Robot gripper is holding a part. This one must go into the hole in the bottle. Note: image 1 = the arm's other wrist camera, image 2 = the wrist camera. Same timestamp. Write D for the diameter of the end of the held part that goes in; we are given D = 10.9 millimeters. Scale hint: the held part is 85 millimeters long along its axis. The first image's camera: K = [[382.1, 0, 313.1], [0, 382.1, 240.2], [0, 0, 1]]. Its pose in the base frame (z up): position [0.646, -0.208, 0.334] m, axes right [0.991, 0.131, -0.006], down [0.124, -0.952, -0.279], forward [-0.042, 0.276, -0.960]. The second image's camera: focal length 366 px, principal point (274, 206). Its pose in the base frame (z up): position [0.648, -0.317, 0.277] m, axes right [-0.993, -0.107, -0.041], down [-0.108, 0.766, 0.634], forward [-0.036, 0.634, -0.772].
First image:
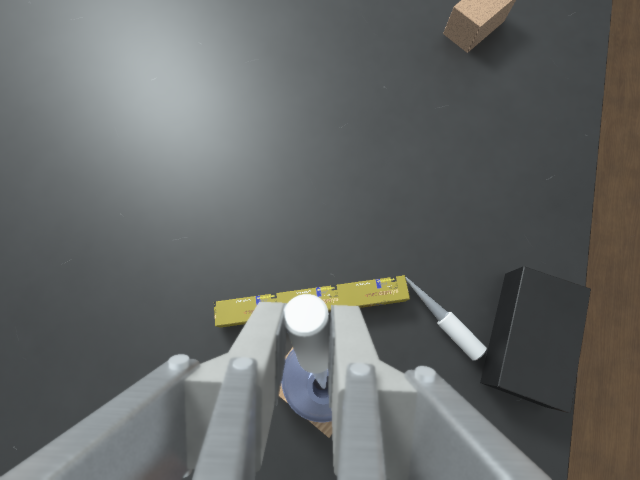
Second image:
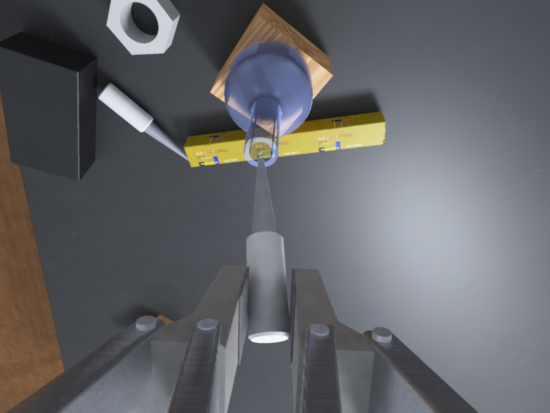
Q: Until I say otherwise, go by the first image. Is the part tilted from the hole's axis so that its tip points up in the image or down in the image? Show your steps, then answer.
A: Tip at (323, 386)
50 mm back along its center line: (314, 351)
If it were straight, that would be at (326, 397)
The difference has a component of 46.1 px up in the image
At about 2.67 px/mm, that's 46.1 / 2.67 = 17.3 mm
Its back end leans asin(17.3 / 50) = 20° that way, so its tip points down in the image
=> Down
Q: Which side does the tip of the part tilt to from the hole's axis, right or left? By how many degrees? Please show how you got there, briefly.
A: Tip at (323, 386)
50 mm back along its center line: (314, 351)
If it were straight, that would be at (326, 397)
The difference has a component of 11.1 px left
At about 2.52 px/mm, that's 11.1 / 2.52 = 4.4 mm
Its back end leans asin(4.4 / 50) = 5° that way, so its tip points right
=> 5° right
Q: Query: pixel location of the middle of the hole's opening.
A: (323, 386)
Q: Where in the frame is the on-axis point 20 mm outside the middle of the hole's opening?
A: (324, 390)
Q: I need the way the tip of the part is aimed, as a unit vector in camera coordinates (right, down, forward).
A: [0.09, 0.59, 0.80]
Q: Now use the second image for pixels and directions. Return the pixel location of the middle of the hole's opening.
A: (260, 152)
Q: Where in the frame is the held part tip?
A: (260, 153)
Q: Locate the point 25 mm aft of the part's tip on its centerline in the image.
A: (262, 197)
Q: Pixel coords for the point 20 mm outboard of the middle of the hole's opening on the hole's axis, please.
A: (257, 176)
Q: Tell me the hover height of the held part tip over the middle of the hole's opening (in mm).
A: 0.5
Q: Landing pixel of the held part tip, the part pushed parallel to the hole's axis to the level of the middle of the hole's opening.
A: (260, 152)
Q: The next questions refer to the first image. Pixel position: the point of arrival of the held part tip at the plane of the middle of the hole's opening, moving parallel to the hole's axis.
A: (323, 386)
